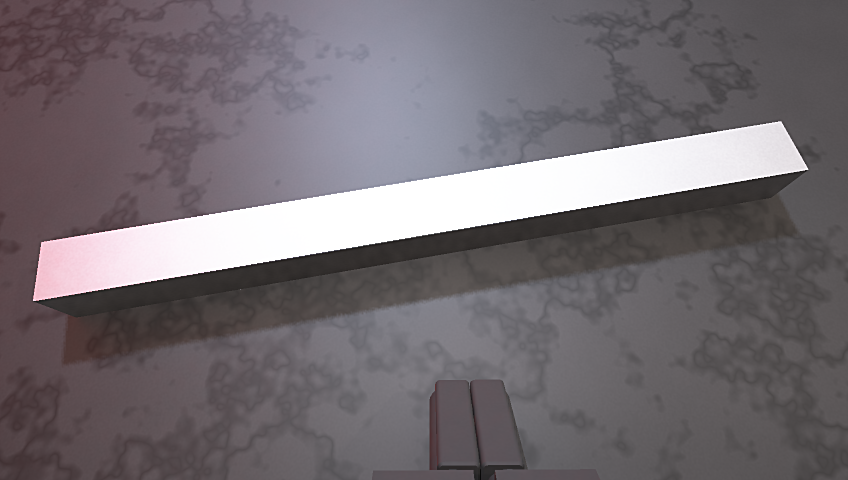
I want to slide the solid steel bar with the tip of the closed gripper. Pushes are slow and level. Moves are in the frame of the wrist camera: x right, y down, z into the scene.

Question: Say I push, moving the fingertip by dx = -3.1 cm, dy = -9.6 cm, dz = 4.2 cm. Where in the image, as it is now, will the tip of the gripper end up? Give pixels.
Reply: (370, 93)

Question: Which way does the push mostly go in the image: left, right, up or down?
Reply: up

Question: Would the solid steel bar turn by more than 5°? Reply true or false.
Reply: true
